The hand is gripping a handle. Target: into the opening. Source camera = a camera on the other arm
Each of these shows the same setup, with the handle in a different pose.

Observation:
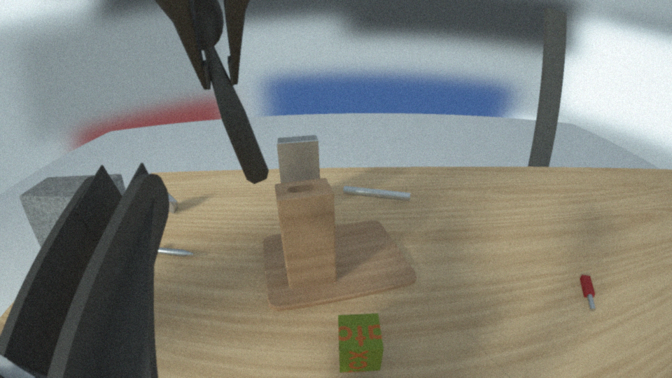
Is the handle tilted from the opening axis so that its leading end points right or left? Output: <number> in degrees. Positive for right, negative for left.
16
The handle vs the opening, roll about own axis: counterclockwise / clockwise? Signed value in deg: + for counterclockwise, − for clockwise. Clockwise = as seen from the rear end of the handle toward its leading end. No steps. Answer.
3
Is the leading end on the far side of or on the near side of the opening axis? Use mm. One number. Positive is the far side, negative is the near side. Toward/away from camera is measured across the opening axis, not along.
11
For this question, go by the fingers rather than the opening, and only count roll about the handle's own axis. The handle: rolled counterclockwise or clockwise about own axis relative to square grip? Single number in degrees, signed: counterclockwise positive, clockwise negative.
-1
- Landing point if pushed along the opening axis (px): (260, 185)
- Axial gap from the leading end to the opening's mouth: 3 mm

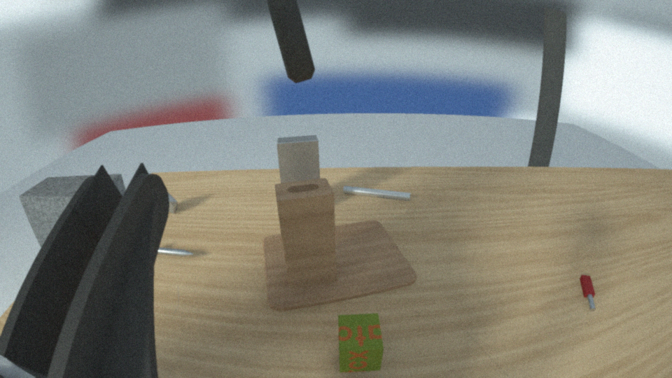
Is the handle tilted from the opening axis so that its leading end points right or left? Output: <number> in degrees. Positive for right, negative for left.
12
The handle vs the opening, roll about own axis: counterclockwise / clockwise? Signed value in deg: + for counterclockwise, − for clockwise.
3
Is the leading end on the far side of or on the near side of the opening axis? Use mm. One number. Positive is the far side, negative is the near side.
-2
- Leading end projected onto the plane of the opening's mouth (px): (309, 189)
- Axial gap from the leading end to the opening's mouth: 60 mm

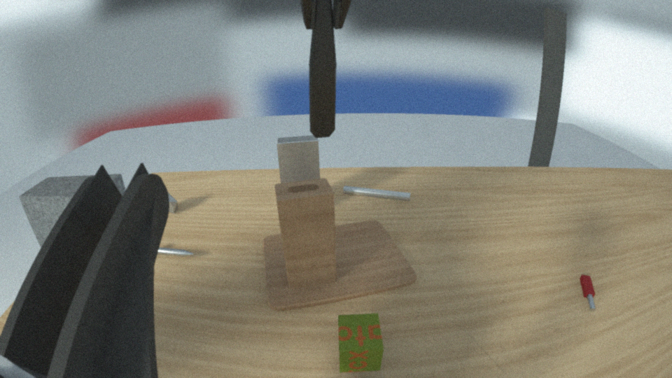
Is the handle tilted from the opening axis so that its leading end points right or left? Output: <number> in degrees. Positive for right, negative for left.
-2
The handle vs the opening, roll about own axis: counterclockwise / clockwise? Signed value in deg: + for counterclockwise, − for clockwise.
0
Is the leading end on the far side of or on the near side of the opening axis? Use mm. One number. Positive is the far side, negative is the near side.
9
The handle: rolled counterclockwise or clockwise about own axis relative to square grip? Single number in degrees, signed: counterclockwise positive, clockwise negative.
0
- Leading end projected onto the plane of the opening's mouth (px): (324, 180)
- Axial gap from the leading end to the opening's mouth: 27 mm

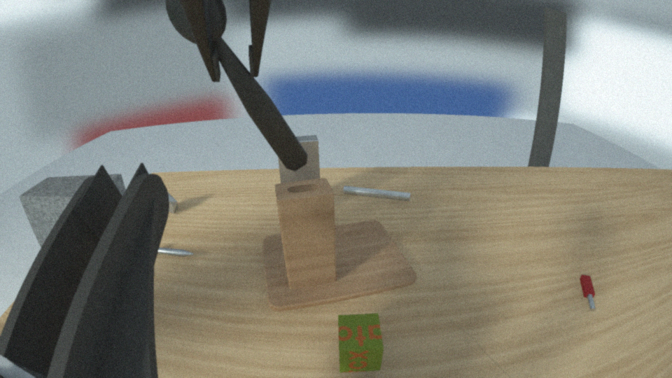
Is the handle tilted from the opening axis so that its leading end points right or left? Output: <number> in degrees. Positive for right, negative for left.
28
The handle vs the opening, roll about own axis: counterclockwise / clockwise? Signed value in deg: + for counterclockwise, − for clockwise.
0
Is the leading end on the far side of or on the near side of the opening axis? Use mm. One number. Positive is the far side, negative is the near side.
5
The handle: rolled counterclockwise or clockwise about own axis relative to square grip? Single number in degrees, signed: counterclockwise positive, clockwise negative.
0
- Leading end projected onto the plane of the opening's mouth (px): (301, 185)
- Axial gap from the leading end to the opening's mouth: 11 mm

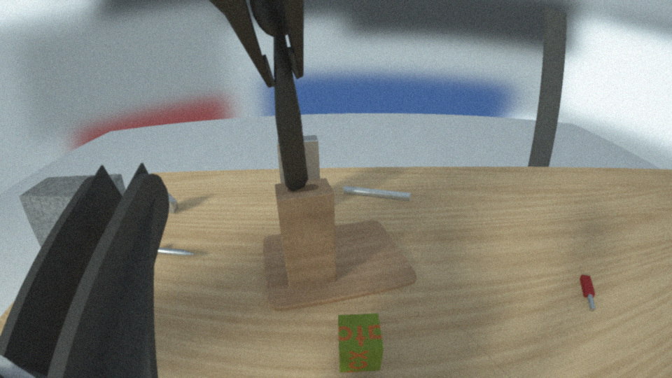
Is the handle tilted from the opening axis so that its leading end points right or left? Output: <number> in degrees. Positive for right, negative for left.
3
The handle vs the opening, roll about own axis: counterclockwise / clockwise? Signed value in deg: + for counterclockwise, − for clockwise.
22
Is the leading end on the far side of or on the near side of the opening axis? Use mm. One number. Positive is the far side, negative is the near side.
0
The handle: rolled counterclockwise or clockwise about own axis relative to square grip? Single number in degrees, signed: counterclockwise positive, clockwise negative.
22
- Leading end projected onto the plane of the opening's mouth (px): (297, 188)
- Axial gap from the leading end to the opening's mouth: 0 mm

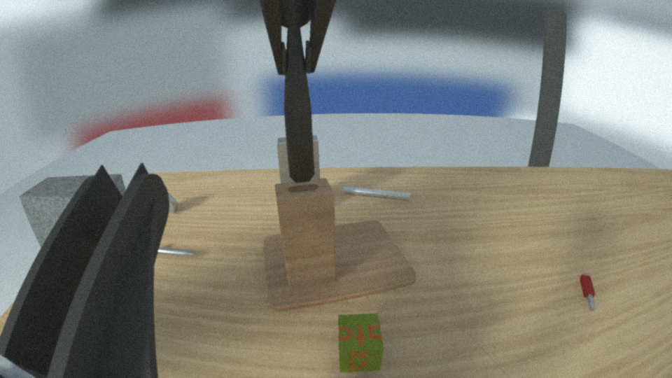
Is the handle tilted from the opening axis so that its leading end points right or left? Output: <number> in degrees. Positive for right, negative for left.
0
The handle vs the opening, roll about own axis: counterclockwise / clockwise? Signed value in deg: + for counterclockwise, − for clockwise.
0
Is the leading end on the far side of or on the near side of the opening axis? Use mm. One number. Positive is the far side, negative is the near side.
0
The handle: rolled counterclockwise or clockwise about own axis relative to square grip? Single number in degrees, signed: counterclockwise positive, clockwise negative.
0
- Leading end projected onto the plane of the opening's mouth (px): (303, 188)
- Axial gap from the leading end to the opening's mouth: 4 mm

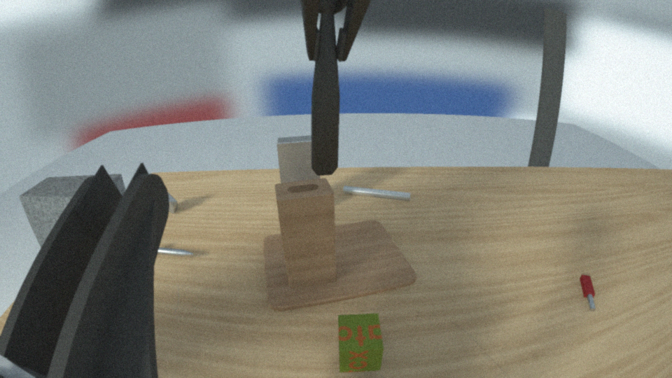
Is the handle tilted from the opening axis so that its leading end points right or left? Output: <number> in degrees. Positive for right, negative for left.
-3
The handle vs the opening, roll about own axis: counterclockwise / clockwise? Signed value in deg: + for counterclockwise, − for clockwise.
0
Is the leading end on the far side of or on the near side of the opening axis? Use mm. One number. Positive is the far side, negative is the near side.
-6
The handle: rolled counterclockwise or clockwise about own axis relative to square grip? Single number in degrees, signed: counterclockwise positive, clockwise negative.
0
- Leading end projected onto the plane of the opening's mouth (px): (325, 191)
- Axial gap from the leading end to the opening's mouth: 10 mm

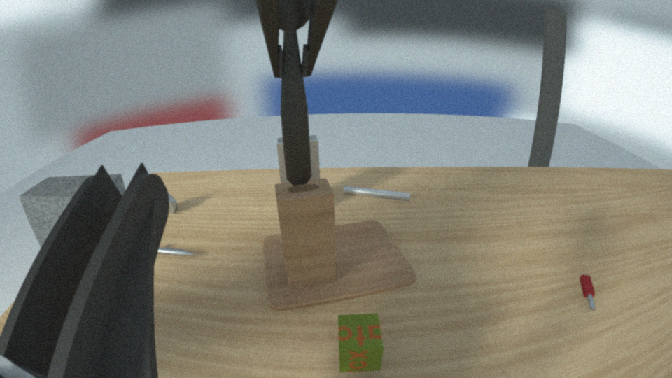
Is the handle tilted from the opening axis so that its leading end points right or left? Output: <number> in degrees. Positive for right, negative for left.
0
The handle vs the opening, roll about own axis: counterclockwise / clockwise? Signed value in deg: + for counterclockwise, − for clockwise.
0
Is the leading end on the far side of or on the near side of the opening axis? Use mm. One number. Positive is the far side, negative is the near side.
0
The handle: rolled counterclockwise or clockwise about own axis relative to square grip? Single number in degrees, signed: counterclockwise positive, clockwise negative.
0
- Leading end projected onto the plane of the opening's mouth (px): (300, 188)
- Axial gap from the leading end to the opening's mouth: 3 mm
